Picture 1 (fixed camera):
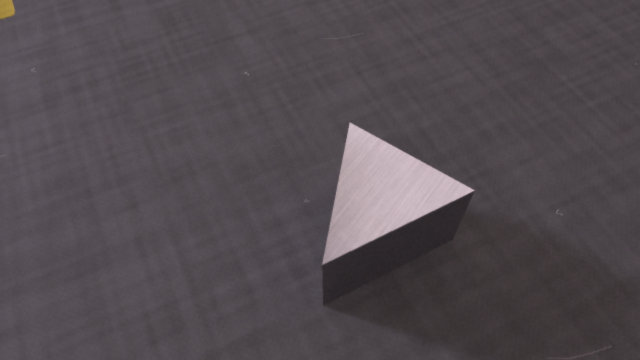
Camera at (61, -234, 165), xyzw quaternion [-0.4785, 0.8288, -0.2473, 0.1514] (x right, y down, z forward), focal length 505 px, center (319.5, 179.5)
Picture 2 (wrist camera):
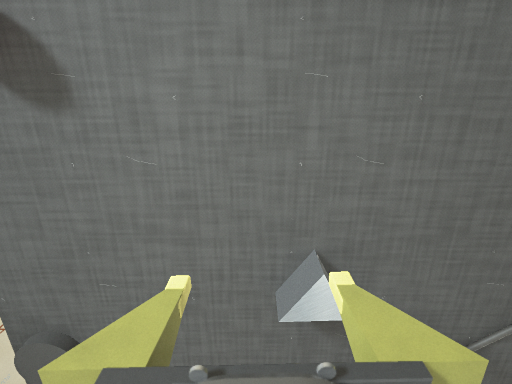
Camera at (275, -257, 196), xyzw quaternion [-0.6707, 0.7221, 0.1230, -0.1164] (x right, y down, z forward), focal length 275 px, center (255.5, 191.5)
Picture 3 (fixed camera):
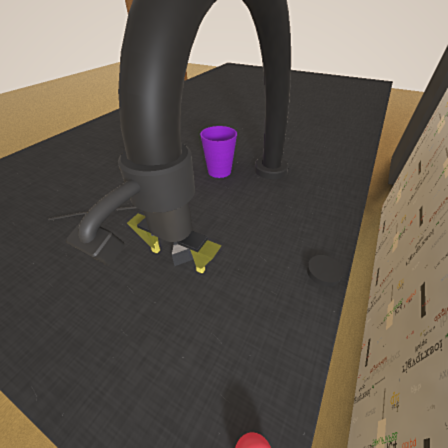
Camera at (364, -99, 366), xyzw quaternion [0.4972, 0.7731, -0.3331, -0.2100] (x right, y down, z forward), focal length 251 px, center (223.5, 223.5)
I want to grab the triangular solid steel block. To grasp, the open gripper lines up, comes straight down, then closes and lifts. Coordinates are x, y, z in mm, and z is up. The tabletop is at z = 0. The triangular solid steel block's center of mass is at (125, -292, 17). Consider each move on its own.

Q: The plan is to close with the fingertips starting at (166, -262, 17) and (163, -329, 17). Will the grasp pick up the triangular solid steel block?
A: No.

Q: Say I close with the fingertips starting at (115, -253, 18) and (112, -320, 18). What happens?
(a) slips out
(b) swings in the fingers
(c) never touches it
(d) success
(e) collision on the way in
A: d

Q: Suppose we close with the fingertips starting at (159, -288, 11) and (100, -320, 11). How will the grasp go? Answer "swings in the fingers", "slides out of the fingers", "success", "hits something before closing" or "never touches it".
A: success
